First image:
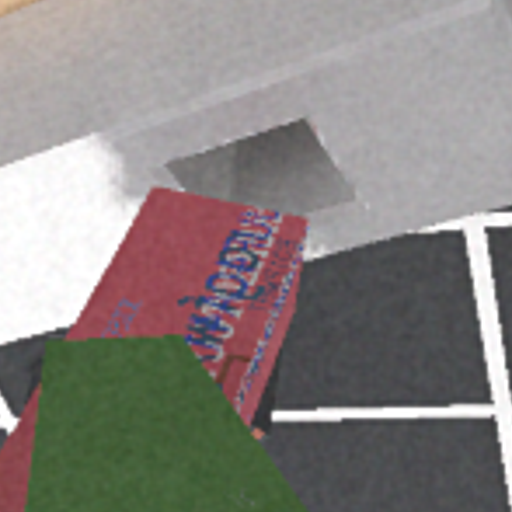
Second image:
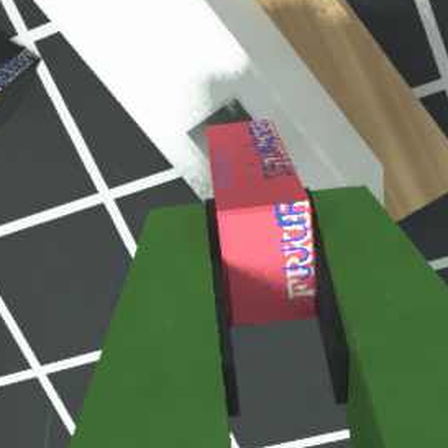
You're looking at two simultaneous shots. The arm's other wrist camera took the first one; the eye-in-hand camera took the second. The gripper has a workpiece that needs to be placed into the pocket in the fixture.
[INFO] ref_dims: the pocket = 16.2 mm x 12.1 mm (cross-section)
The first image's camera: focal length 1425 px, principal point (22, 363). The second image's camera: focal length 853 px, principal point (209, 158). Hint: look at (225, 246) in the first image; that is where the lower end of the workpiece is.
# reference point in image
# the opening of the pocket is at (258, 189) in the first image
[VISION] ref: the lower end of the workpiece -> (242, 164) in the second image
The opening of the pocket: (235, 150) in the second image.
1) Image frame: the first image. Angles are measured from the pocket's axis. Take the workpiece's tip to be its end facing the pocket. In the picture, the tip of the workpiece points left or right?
right

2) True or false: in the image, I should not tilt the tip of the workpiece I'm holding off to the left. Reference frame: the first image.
False

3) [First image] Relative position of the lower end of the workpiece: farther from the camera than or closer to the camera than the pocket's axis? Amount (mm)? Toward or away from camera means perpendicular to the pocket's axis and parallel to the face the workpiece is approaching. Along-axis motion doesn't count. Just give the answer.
Closer, 3 mm

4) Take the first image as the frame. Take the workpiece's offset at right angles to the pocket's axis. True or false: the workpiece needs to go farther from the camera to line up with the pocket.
True

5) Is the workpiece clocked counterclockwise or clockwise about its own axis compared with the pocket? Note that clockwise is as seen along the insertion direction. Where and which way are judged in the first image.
Clockwise

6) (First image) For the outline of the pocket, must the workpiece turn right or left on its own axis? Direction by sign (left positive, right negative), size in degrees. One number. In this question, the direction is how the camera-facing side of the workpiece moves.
32.1

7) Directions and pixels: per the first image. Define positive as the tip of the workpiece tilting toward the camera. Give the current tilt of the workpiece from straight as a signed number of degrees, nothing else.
-11.9

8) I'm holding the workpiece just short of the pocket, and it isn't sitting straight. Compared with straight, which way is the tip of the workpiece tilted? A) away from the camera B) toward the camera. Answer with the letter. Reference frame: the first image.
A
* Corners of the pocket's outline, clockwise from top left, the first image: (162, 172), (302, 125), (356, 207), (219, 246)
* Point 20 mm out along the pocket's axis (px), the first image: (232, 337)
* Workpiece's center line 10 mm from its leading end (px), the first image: (197, 305)
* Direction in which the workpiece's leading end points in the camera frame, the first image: [0.36, -0.60, 0.71]
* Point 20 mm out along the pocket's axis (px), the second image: (219, 198)
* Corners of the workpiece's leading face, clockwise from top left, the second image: (209, 128), (267, 121), (274, 199), (217, 206)
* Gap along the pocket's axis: 11 mm
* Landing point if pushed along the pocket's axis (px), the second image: (250, 139)
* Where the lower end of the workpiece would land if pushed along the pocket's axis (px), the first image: (240, 167)
